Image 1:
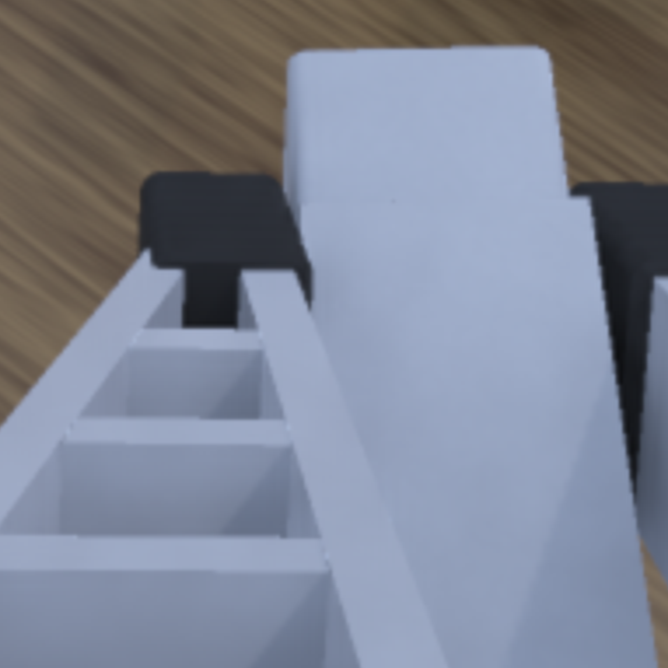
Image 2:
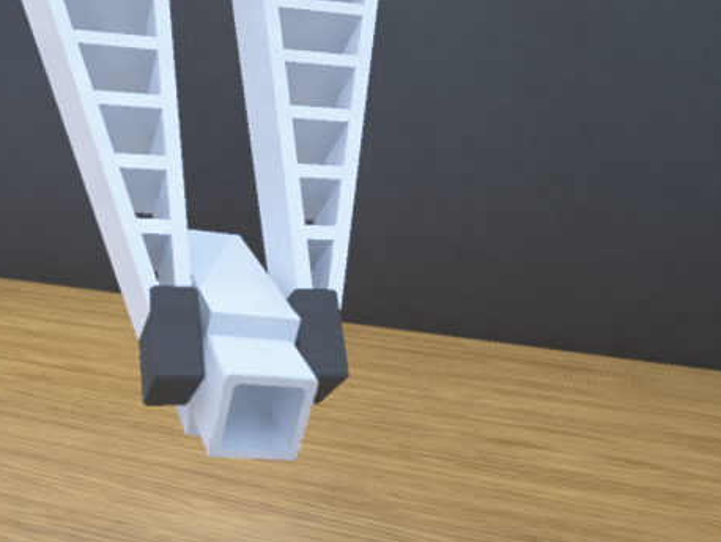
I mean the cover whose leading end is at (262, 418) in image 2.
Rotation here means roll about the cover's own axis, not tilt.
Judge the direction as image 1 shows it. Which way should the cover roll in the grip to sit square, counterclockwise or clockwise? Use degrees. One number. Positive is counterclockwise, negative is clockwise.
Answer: -5
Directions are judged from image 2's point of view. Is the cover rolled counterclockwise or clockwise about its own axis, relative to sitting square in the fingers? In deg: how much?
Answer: Clockwise, 5°
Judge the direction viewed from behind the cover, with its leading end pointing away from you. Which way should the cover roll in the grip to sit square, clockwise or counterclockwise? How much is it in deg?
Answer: Clockwise, 5°
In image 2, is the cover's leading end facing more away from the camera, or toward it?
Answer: Toward
